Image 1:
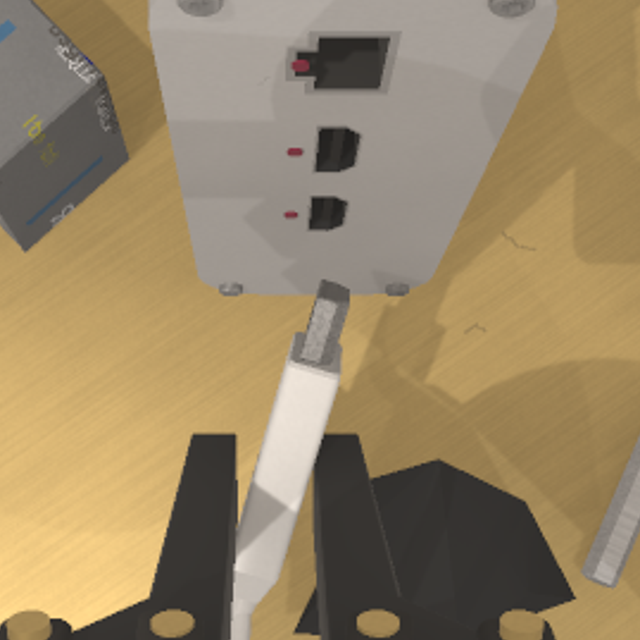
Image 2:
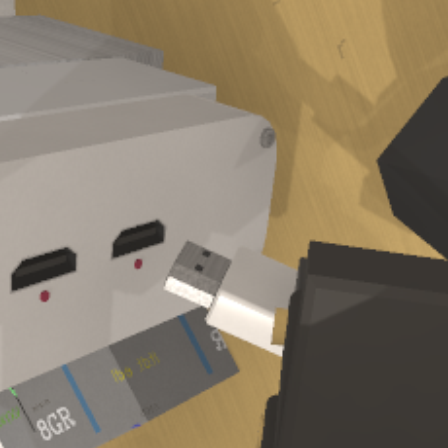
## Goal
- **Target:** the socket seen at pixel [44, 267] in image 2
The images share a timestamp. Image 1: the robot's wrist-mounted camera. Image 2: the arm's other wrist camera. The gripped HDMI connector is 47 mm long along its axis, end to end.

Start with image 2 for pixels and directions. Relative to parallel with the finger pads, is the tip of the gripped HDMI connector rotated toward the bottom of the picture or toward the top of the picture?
up

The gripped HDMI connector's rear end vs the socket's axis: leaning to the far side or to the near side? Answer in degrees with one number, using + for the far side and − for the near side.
31

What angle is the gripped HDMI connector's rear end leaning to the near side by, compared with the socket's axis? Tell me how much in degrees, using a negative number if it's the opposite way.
-31

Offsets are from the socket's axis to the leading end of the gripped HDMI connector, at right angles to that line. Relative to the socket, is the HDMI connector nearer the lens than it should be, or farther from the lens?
Farther

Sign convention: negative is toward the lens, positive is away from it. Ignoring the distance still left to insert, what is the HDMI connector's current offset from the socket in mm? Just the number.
16.2

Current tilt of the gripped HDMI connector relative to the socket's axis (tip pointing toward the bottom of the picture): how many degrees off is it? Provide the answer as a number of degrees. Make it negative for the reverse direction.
-1

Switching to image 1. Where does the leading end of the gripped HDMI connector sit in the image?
(335, 291)

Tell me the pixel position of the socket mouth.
(337, 150)

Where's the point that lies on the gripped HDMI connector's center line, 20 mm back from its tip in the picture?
(295, 422)

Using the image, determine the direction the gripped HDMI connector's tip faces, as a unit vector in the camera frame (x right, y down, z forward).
[0.27, -0.90, -0.35]

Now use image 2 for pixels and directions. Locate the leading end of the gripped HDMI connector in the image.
(176, 261)

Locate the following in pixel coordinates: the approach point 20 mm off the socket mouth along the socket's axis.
(134, 306)

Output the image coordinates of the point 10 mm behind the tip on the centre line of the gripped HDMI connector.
(227, 284)

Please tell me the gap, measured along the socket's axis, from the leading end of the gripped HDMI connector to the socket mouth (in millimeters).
12.9

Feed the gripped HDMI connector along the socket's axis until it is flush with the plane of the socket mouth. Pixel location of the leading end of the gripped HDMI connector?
(122, 239)

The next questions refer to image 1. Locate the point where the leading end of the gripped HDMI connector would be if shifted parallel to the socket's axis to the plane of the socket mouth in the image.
(334, 202)

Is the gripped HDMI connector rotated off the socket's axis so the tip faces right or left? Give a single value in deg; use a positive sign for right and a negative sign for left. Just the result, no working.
17

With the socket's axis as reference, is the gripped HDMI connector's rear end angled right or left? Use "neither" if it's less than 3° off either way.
left
